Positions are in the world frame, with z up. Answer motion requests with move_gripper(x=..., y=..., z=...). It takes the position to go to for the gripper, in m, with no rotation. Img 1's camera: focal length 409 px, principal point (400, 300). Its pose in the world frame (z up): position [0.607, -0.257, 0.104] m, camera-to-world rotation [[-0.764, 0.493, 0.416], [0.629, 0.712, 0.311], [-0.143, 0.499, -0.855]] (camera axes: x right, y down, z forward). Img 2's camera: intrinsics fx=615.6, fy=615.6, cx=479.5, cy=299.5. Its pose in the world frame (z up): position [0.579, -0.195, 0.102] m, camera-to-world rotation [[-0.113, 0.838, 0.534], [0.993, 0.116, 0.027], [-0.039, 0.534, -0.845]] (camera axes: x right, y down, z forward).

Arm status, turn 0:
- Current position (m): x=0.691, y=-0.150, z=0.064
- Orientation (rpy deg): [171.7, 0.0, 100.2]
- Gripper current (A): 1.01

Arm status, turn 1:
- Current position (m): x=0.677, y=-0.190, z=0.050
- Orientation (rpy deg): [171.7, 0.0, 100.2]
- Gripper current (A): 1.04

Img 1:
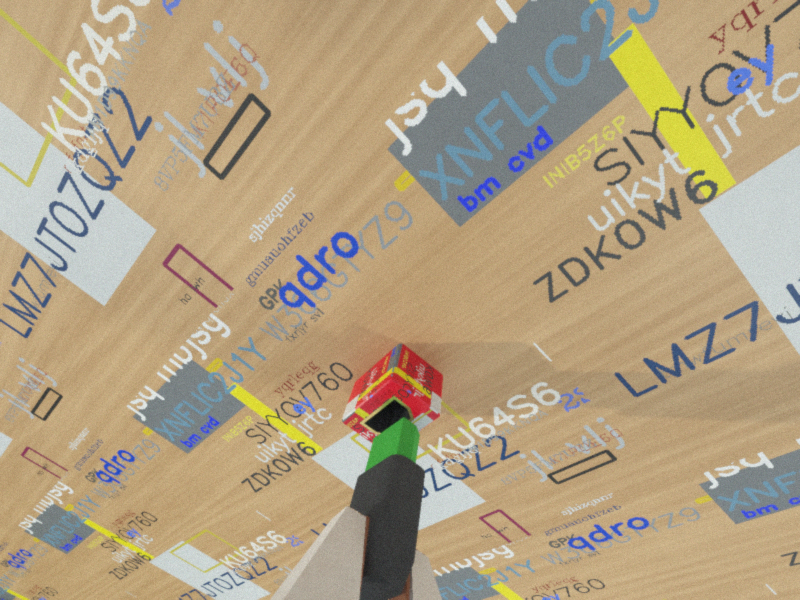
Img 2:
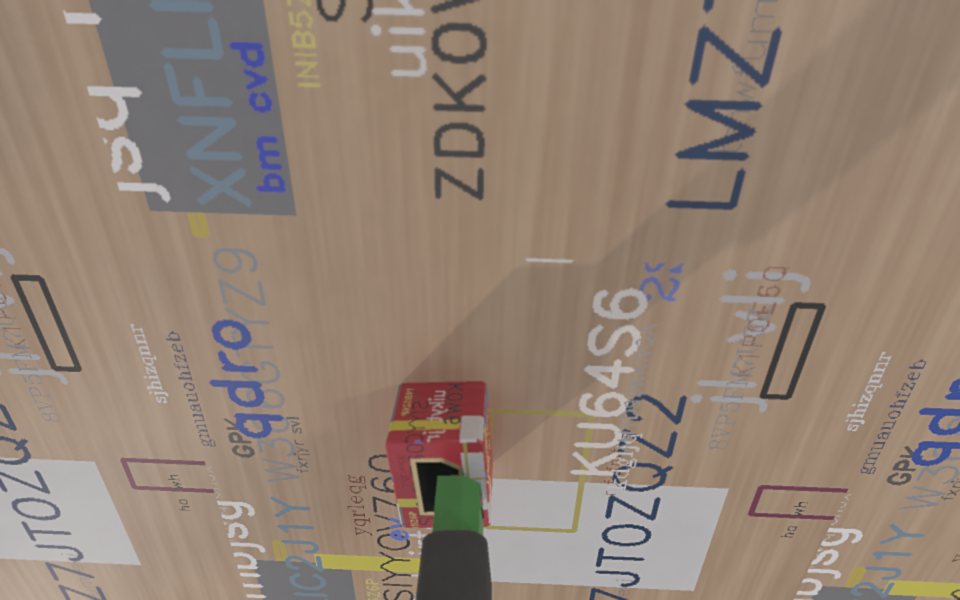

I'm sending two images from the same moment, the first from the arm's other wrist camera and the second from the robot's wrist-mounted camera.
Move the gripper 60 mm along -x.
move_gripper(x=0.617, y=-0.190, z=0.050)

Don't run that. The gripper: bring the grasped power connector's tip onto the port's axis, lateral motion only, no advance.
move_gripper(x=0.677, y=-0.195, z=0.050)

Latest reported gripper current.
1.04 A

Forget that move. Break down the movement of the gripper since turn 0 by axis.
x=-0.014, y=-0.040, z=-0.014
